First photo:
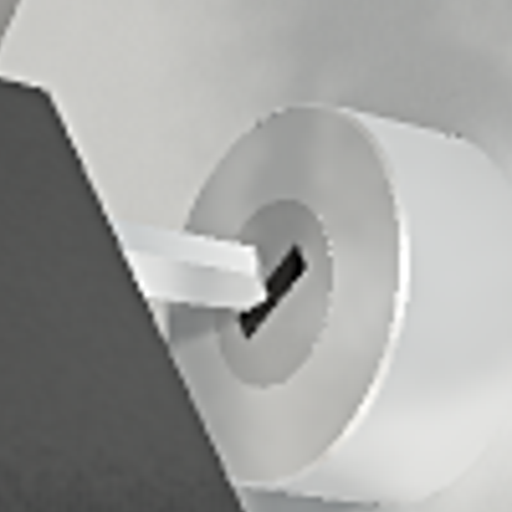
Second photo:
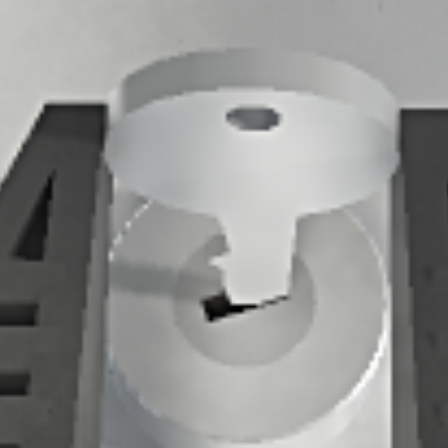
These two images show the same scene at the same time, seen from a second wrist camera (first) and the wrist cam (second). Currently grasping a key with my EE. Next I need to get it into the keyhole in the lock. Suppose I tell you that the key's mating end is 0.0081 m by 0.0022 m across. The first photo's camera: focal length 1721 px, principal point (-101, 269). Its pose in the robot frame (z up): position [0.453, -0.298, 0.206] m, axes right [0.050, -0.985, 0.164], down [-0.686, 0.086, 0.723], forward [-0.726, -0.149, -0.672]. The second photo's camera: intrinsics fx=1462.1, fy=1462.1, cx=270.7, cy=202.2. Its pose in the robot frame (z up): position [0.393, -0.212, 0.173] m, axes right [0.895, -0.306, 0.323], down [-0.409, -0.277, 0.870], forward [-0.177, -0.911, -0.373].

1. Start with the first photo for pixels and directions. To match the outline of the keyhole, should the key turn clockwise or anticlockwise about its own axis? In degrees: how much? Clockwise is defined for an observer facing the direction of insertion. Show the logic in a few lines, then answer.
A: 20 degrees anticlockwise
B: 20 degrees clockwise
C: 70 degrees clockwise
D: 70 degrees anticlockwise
Across its tip, its midline runs from (254, 276) to (257, 303)
Matched to the keyhole, that would run from (251, 278) to (260, 301)
So it's rolled about 20° clockwise
Final answer: A
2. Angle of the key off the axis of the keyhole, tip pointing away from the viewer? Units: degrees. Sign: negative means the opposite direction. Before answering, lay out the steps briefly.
If it were straight, the key would be seen about 55° from end-on
It's seen about 55° from end-on
Its tail end leans 55 - 55 = 0°
Final answer: 0
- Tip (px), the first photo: (256, 289)
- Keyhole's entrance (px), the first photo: (271, 293)
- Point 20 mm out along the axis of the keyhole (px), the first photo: (34, 247)
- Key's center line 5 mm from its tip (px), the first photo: (199, 278)
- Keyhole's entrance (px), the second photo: (244, 299)
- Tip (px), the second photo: (244, 293)
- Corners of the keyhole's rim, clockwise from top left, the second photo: (200, 300), (280, 275), (289, 297), (208, 323)
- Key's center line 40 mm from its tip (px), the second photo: (253, 100)
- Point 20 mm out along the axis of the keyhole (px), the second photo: (248, 218)
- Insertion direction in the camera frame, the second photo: [-0.03, 0.40, 0.91]
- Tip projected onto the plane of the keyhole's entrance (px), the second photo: (244, 298)
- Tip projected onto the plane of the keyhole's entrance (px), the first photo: (271, 292)
